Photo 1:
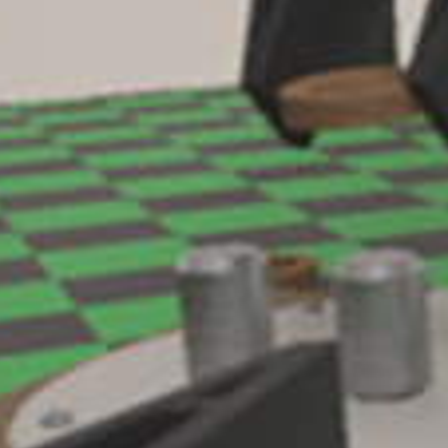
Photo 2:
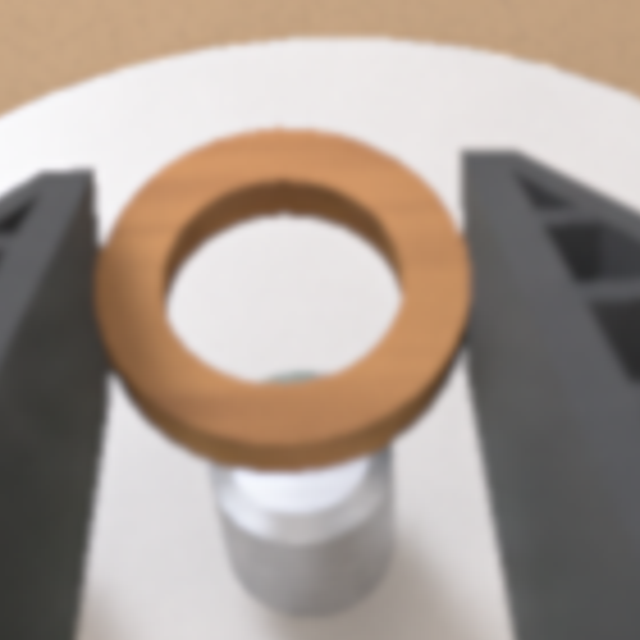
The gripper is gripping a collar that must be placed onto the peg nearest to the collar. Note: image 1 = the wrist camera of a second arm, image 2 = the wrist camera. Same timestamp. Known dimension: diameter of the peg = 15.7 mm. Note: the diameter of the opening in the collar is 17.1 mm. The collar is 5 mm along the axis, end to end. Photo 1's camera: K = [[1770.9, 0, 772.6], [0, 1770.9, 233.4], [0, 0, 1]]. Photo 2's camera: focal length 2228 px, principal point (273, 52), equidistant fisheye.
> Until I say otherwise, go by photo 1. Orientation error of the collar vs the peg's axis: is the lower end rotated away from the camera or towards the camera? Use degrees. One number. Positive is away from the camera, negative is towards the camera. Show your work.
If it were straight, the collar would be seen about 83° from end-on
It's seen about 79° from end-on
Its top leans 83 - 79 = 4° towards the camera, so its lower end points away from the camera
Answer: 4
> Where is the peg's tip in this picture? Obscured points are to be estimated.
(378, 257)
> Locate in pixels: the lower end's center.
(365, 112)
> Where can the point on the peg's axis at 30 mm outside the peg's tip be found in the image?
(363, 80)
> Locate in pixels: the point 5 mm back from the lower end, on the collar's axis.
(361, 82)
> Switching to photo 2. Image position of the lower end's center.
(284, 315)
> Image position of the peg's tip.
(299, 446)
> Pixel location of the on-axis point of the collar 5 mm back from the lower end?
(282, 279)
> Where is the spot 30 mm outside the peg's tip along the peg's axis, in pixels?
(279, 284)
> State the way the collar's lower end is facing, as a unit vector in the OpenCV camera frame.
[0.04, 0.61, 0.79]
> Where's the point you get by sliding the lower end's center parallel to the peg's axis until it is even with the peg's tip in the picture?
(300, 445)
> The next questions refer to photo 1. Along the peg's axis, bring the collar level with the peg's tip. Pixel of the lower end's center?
(377, 257)
